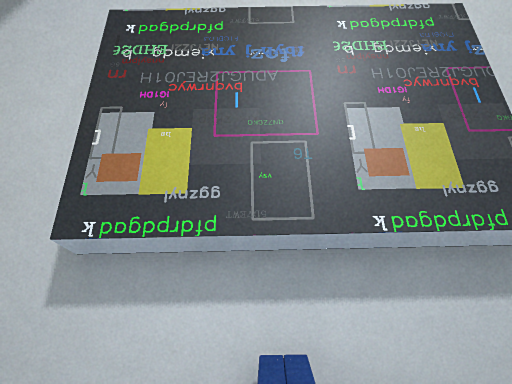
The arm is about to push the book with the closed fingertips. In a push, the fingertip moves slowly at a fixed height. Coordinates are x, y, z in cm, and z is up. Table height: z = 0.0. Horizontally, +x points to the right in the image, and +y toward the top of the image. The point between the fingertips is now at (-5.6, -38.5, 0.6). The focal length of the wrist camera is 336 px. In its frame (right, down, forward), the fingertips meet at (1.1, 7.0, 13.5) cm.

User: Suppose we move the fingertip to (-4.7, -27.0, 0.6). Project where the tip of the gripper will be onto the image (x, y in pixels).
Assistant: (291, 132)

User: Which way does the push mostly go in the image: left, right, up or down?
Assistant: up

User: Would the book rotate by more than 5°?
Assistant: No.

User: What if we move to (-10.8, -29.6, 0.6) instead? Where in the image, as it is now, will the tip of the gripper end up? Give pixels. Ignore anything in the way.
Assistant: (176, 173)

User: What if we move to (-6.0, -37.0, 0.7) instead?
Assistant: (271, 326)
